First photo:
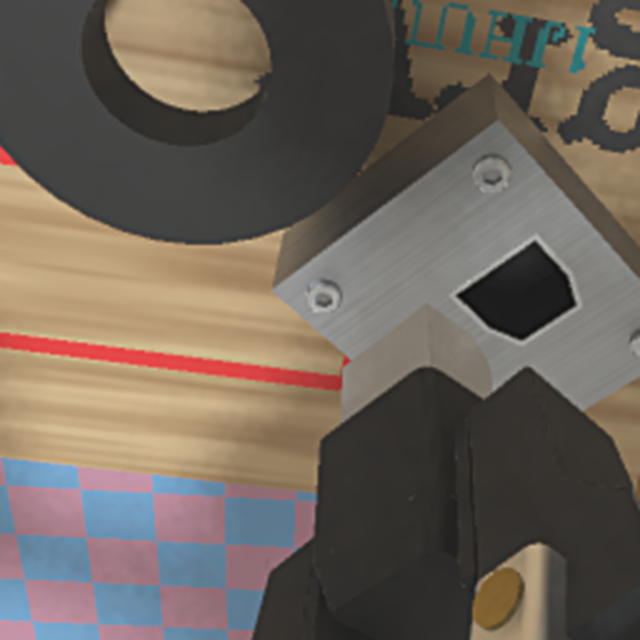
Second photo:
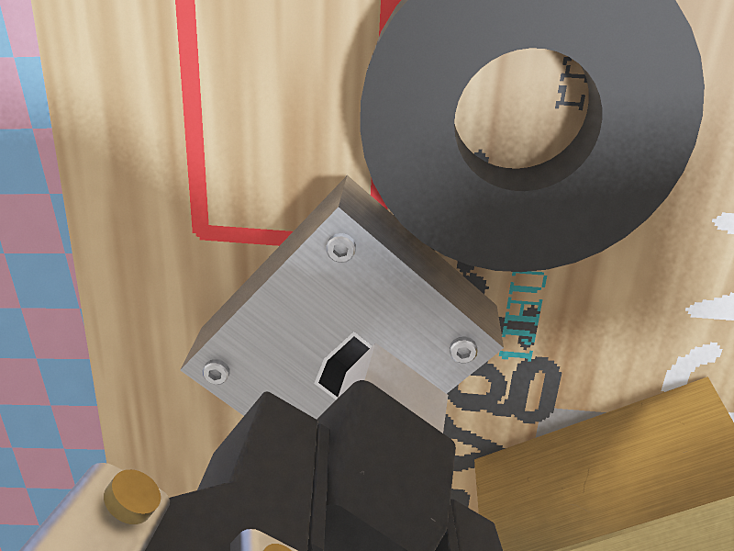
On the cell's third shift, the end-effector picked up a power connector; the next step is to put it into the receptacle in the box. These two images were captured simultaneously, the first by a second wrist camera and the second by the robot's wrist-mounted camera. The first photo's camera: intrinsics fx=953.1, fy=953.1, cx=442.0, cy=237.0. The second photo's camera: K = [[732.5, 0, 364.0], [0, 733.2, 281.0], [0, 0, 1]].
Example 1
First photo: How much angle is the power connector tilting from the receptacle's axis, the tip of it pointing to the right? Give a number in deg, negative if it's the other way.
-0.6
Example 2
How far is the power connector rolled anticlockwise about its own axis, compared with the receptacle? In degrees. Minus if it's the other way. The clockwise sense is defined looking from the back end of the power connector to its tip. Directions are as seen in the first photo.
5.2
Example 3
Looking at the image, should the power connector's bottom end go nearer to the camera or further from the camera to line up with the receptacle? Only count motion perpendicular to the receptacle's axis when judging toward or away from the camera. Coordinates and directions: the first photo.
Further
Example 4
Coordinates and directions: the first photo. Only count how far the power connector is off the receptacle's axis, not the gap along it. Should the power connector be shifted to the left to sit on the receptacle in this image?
No
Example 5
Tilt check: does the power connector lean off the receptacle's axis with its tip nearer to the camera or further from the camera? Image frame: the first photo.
Nearer
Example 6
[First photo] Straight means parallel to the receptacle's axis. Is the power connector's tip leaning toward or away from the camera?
It's leaning toward the camera.
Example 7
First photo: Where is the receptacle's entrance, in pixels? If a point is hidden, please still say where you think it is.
[522, 296]
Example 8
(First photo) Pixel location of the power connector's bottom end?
[422, 360]
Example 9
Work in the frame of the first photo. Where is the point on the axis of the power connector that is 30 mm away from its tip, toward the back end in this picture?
[433, 583]
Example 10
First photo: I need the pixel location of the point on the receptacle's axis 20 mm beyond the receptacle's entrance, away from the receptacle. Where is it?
[537, 384]
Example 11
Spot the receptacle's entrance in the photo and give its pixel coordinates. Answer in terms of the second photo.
[359, 378]
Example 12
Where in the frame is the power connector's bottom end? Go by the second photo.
[387, 391]
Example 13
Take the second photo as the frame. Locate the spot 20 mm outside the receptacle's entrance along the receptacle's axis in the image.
[350, 444]
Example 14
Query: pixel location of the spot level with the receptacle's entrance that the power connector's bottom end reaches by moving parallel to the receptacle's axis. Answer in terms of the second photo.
[393, 310]
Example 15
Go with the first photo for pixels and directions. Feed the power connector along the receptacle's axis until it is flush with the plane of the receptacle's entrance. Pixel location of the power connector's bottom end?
[420, 248]
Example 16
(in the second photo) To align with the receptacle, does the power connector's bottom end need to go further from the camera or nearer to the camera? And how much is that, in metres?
Further, 0.017 m
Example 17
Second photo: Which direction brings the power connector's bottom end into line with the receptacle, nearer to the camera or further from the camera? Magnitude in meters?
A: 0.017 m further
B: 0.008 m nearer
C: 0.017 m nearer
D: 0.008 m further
A
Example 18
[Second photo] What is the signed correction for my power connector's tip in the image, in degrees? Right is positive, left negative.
-5.8°
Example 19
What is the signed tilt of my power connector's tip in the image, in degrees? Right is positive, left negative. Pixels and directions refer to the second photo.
5.8°
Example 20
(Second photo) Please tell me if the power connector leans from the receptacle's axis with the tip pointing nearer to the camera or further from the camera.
Nearer
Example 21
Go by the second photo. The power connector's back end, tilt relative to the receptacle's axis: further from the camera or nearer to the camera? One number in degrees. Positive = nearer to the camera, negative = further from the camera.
-2.7
